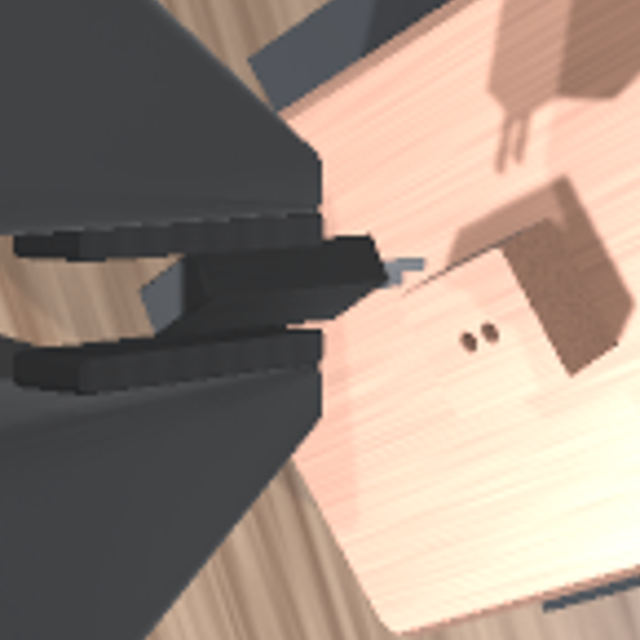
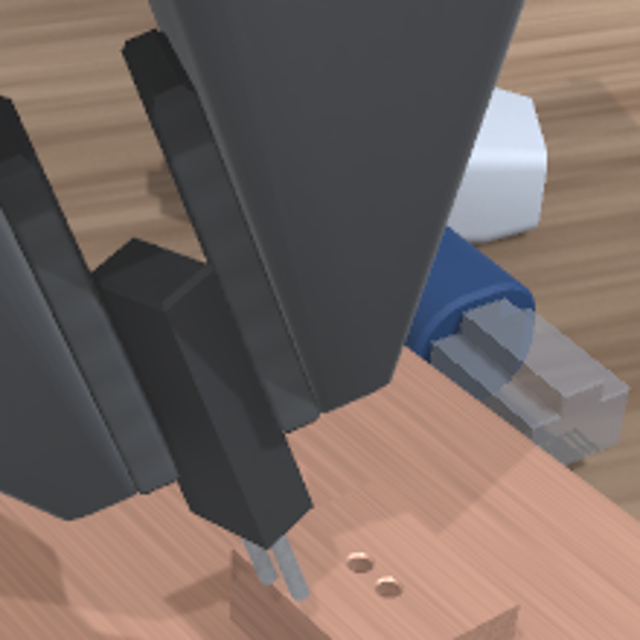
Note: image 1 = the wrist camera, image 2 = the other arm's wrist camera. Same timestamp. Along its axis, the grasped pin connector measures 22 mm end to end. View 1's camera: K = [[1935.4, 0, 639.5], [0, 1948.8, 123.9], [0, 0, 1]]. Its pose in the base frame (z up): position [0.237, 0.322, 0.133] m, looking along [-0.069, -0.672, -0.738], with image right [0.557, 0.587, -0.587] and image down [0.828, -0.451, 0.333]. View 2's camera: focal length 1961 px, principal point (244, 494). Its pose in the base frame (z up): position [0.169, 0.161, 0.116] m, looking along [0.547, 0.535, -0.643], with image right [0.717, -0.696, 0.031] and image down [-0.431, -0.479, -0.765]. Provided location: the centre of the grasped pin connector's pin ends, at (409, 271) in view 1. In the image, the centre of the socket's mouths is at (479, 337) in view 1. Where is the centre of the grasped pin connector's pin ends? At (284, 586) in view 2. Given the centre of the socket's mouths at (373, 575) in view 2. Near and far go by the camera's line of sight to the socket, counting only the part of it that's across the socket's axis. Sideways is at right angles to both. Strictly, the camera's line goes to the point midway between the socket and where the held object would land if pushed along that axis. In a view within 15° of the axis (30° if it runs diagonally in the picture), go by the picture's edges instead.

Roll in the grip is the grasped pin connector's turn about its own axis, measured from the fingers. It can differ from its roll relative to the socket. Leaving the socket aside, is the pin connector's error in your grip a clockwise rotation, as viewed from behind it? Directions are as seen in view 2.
No

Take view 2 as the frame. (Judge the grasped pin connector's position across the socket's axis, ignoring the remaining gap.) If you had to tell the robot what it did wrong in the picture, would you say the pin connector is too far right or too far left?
I'd say it's too far left.

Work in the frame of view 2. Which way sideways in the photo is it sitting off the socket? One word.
left

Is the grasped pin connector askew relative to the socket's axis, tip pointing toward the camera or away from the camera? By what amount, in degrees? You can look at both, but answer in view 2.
away, 3.5 degrees

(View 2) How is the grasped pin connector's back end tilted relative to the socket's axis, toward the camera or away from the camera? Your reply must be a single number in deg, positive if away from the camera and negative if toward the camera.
-3.5

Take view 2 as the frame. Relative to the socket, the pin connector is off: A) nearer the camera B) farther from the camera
A

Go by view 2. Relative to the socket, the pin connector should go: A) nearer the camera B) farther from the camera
B

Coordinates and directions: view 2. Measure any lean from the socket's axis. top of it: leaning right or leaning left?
left

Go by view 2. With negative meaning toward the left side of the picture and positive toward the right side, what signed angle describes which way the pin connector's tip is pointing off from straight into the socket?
+19.5°

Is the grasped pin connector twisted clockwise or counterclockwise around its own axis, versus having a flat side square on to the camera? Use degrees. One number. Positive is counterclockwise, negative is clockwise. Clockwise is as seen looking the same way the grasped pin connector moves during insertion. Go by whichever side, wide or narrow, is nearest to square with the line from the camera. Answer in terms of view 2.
29.1

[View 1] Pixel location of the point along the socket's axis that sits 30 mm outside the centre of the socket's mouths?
(161, 541)

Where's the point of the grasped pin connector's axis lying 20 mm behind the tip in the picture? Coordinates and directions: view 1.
(197, 291)

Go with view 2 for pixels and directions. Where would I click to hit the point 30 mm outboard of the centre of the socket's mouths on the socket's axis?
(421, 104)

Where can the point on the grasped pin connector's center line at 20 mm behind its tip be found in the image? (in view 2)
(161, 302)

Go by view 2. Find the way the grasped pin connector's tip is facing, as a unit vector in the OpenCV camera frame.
[0.31, 0.71, 0.63]

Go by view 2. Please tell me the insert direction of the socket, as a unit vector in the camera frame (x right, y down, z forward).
[-0.03, 0.76, 0.64]

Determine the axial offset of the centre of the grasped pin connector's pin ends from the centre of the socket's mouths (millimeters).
2.7 mm

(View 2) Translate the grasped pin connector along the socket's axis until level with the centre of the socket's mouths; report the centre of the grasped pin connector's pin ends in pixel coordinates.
(282, 622)

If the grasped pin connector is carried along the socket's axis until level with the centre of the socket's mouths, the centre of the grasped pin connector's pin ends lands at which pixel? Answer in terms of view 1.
(434, 257)

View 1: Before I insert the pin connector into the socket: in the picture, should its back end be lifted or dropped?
Dropped

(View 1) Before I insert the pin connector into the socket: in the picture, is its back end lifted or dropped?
Lifted
